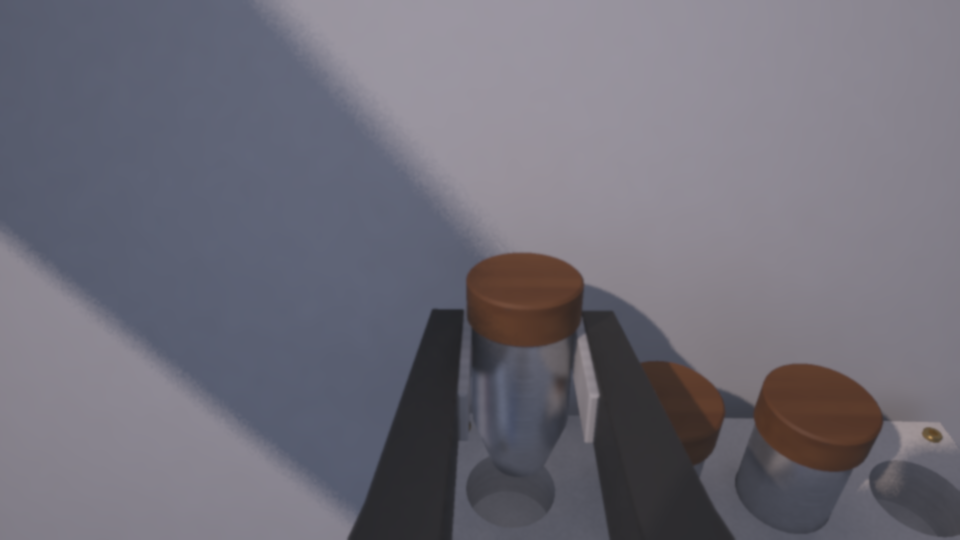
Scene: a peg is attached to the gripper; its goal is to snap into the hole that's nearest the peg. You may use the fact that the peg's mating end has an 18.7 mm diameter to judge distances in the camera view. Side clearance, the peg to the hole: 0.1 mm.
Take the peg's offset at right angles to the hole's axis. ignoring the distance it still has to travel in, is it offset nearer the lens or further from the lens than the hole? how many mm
further from the lens, 1 mm

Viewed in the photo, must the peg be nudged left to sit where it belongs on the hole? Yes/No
Yes

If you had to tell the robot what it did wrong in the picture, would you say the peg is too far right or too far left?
I'd say it's too far right.

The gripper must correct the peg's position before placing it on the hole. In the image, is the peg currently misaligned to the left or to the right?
To the right

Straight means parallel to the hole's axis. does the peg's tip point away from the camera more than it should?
no

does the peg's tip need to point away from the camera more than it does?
yes
